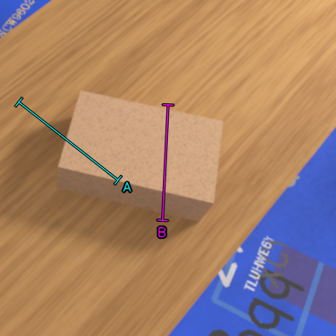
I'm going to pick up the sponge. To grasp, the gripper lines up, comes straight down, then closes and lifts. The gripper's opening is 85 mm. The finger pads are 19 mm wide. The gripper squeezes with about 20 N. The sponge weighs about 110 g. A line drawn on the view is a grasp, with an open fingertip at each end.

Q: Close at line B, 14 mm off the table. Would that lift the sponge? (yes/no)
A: yes
